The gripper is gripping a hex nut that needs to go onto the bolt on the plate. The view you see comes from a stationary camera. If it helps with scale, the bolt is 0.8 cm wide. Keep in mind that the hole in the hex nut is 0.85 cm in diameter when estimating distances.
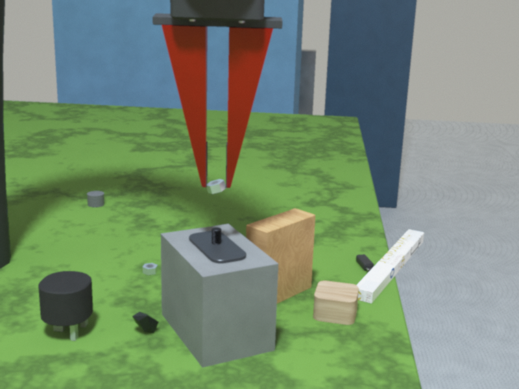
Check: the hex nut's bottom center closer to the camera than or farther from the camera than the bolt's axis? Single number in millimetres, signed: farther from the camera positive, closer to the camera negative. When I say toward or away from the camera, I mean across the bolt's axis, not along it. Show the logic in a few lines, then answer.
Bottom at (217, 190), bolt at (216, 228)
Gap along the axis ≈ 30.6 mm
Pushed straight on, it lands at (216, 227)
Its miss has a component of 1.4 px farther from the camera
Scale that way ≈ 0.45 px/mm
Offset = 1.4 / 0.45 = 3.1 mm
Answer: 3.1
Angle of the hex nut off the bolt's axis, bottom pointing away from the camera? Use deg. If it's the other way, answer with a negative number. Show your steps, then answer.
If it were straight, the hex nut would be seen about 72° from end-on
It's seen about 74° from end-on
Its back end leans 74 - 72 = 2° farther from the camera, so its bottom points closer to the camera
Answer: -2
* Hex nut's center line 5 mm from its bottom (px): (215, 184)
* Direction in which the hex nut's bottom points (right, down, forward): [0.26, 0.92, 0.29]
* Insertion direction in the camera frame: [-0.03, 0.95, 0.31]
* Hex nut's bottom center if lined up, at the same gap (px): (217, 191)
